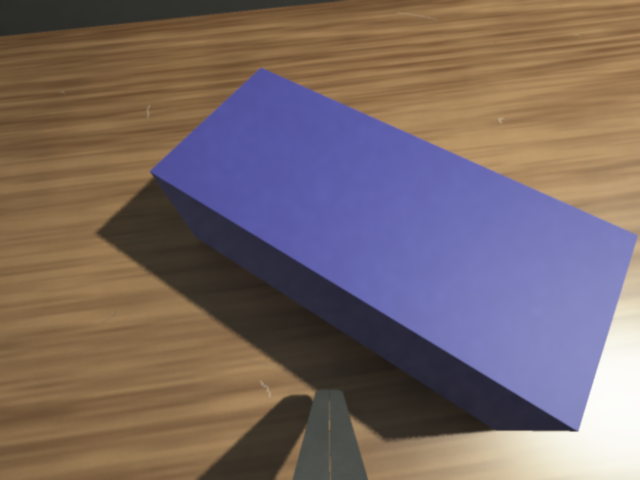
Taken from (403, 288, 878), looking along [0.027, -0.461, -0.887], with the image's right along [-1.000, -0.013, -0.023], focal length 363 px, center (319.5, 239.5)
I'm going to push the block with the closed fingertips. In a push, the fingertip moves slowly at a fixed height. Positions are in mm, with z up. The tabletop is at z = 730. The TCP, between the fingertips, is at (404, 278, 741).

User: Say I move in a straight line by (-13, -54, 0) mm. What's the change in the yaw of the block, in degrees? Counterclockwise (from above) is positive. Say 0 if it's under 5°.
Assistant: 0

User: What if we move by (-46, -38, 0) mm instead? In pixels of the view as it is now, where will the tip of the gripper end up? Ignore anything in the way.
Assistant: (447, 290)

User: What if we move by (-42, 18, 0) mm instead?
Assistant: (460, 457)
